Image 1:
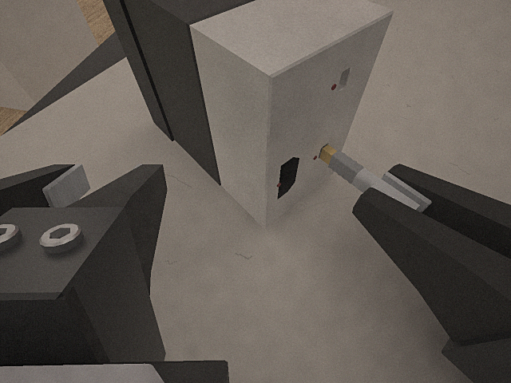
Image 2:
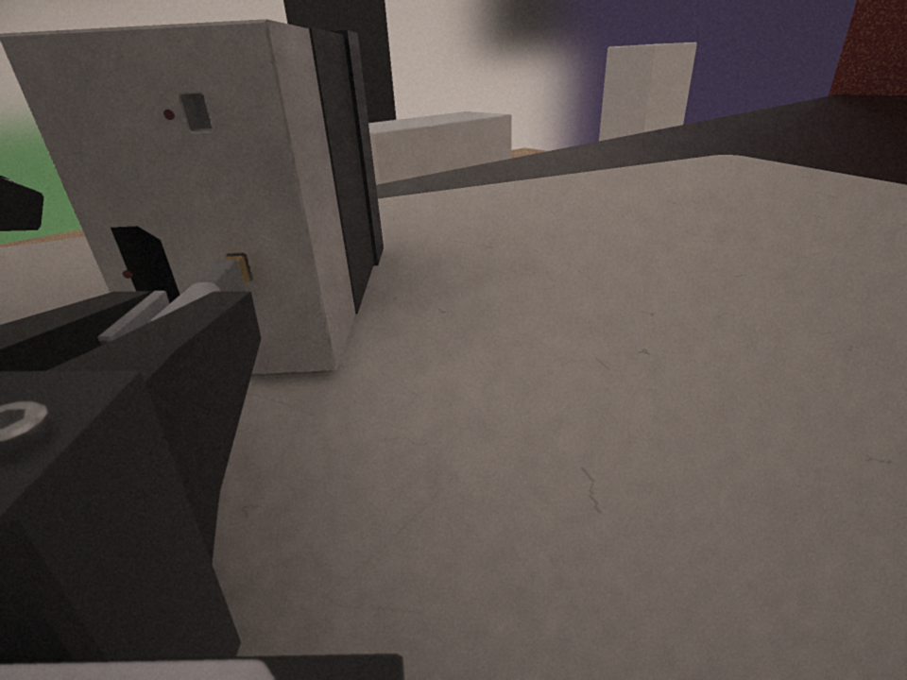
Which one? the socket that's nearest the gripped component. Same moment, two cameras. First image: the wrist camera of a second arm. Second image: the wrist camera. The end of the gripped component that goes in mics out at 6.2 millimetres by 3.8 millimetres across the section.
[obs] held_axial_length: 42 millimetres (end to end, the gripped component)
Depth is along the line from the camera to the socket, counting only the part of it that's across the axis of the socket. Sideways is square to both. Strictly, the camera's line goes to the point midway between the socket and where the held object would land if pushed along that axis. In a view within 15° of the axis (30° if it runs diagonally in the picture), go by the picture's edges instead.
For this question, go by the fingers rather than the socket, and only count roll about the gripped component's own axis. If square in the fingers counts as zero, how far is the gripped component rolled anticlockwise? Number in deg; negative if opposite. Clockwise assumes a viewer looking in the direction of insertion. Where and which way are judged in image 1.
3
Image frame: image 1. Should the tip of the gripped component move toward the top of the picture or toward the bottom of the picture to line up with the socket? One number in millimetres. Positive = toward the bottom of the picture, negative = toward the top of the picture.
0.0
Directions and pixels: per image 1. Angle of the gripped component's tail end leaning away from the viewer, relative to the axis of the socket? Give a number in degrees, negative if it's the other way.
0
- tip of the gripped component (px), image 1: [323, 151]
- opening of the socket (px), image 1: [323, 151]
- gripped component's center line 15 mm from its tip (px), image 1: [351, 171]
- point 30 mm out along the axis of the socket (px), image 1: [383, 194]
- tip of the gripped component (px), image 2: [239, 268]
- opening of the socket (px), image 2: [239, 268]
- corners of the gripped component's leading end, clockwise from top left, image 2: [227, 256], [243, 255], [250, 279], [234, 280]
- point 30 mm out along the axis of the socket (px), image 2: [182, 327]
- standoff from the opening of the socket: 0.2 mm
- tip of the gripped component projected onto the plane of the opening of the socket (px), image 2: [239, 267]
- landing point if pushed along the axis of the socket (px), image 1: [323, 151]
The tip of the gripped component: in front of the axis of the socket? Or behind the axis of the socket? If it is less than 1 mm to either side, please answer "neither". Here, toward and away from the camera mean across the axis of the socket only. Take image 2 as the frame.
neither
